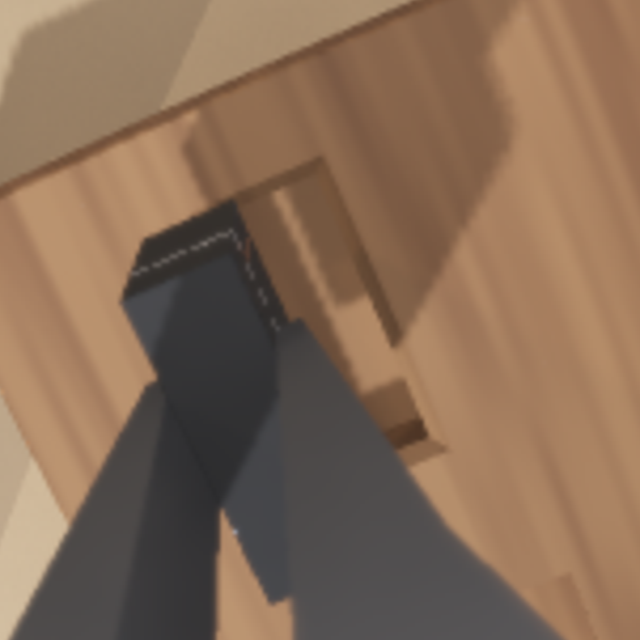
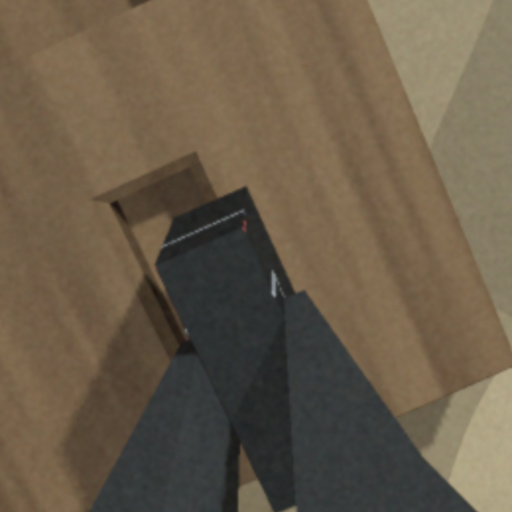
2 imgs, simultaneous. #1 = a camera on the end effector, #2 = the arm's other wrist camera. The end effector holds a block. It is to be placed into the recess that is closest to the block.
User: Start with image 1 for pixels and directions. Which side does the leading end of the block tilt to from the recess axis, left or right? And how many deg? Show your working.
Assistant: Leading end at [250, 351]
20 mm back along its center line: [250, 406]
If it were straight, that would be at [241, 406]
The difference has a component of 9.3 px right
At about 9.86 px/mm, that's 9.3 / 9.86 = 0.9 mm
Its back end leans asin(0.9 / 20) = 3° that way, so its leading end points left
=> 3° left
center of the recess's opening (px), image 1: [324, 334]
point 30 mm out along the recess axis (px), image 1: [327, 414]
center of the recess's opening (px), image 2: [200, 294]
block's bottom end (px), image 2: [259, 308]
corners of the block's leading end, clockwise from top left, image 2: [173, 217], [246, 185], [342, 395], [272, 424]
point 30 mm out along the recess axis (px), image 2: [198, 356]
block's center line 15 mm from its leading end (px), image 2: [259, 339]
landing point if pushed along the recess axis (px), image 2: [257, 294]
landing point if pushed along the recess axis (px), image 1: [253, 333]
